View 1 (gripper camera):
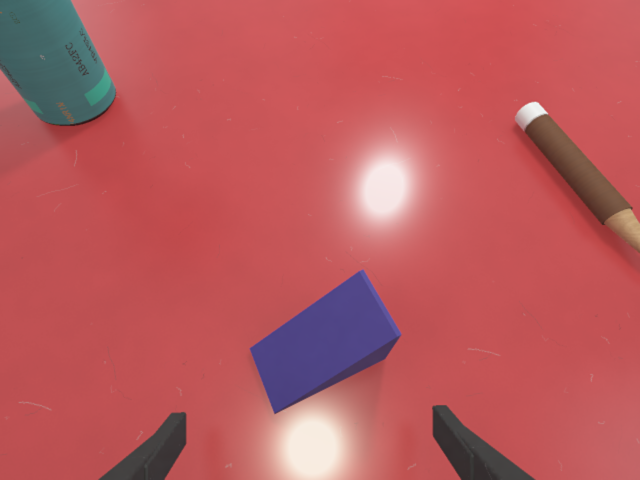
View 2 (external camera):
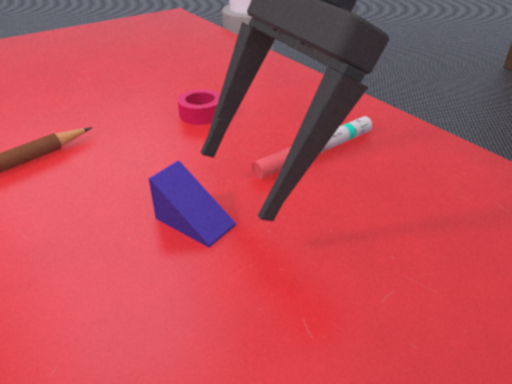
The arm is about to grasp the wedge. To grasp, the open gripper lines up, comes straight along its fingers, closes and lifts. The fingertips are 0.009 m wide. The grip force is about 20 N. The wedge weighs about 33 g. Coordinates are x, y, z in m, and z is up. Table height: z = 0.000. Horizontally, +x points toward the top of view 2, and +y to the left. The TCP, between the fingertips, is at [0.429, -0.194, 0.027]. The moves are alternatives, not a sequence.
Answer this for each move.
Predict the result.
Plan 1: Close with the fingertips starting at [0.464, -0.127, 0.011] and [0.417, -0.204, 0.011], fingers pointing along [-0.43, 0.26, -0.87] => A finger catches its edge, and pushes it aside.
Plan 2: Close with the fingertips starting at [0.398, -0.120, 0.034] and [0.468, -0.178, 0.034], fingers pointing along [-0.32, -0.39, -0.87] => It's held firmly, and lifts cleanly.
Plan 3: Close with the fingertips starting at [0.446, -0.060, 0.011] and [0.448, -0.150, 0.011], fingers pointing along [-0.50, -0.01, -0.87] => A finger hits the wedge on the way in.
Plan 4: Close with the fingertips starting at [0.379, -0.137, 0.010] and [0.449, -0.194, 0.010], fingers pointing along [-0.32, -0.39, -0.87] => It's held firmly, and lifts cleanly.
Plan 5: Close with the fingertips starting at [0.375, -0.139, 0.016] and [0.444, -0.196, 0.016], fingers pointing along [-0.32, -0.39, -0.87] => It's held firmly, and lifts cleanly.
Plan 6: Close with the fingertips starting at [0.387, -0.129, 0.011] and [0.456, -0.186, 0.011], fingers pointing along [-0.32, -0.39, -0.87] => It's held firmly, and lifts cleanly.
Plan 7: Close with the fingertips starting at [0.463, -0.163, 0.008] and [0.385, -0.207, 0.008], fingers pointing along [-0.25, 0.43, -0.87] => It slips out as the fingers close.
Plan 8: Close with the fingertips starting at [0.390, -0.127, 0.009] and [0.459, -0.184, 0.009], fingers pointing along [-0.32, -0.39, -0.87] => It's held firmly, and lifts cleanly.
